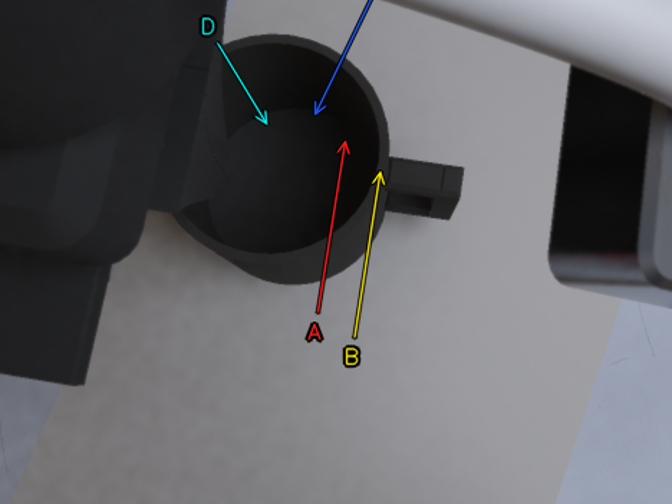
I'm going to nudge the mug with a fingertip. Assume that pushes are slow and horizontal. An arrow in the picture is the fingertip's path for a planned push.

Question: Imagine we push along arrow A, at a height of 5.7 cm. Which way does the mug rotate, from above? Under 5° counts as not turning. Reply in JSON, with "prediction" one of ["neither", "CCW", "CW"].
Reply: {"prediction": "CCW"}

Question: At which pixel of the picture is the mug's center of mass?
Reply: [300, 177]

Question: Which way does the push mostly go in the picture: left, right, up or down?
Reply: up
